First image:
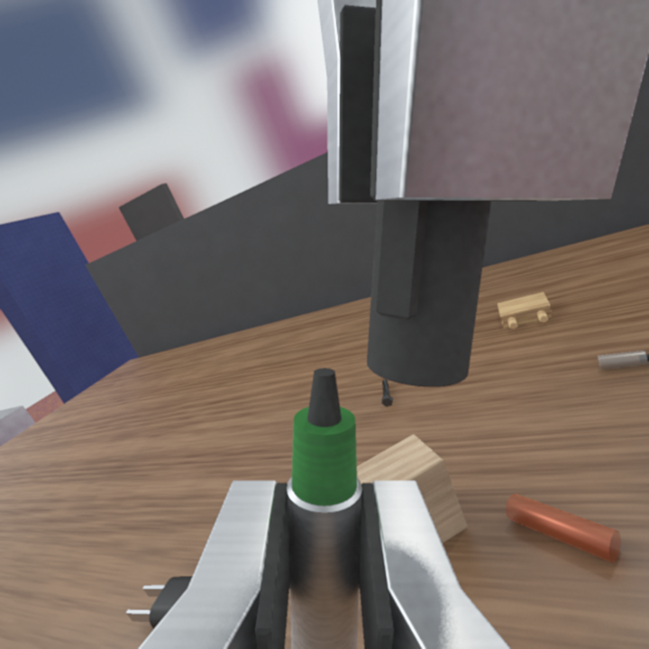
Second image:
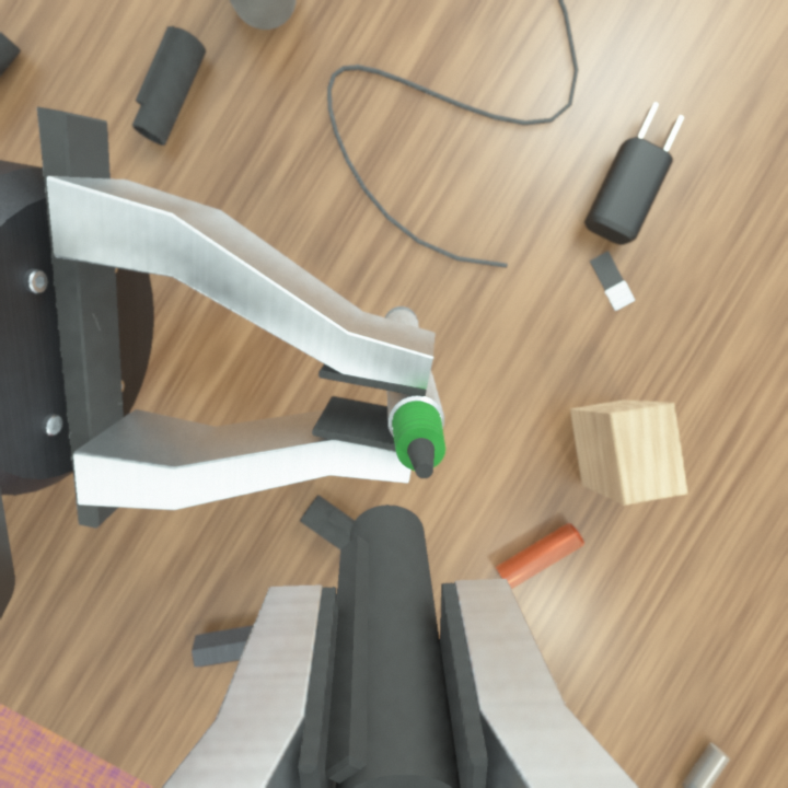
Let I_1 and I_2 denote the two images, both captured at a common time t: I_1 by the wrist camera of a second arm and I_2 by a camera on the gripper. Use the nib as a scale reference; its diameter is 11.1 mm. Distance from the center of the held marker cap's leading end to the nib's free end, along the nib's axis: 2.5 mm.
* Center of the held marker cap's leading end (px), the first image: x=416, y=368
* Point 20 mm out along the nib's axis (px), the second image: x=435, y=543
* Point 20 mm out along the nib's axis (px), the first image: x=324, y=240
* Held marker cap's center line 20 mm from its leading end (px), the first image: x=430, y=223
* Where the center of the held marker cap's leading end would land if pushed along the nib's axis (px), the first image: x=414, y=384
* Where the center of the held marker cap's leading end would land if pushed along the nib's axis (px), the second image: x=387, y=525

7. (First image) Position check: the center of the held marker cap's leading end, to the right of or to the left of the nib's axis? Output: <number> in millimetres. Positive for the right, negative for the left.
13

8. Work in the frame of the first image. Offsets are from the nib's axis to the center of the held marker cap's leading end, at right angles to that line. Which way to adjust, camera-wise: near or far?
Far.
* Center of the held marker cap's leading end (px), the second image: x=387, y=533

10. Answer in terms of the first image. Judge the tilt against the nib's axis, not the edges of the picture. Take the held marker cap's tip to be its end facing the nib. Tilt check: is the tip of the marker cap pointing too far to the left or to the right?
left

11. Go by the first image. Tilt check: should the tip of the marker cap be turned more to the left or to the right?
right

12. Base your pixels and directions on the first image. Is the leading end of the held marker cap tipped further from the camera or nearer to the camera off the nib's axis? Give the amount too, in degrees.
Nearer, 1°
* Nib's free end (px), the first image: x=324, y=371
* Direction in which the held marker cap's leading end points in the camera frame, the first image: [-0.04, 0.97, 0.25]
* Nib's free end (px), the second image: x=424, y=471
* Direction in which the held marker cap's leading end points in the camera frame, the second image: [-0.04, -0.42, 0.90]

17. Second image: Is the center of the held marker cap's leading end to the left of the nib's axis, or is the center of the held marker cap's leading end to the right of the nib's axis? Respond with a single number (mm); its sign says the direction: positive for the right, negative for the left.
-8

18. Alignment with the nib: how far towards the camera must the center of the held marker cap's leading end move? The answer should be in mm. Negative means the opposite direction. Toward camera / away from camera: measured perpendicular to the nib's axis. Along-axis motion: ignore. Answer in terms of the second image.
11
